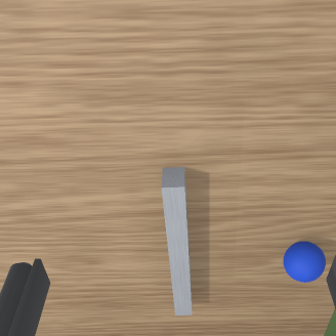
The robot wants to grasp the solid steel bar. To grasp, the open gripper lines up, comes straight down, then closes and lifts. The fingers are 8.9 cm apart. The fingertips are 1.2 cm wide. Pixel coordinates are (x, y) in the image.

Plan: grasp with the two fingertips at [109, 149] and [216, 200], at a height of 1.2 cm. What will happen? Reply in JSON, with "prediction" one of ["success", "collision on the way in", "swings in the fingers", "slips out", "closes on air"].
{"prediction": "slips out"}
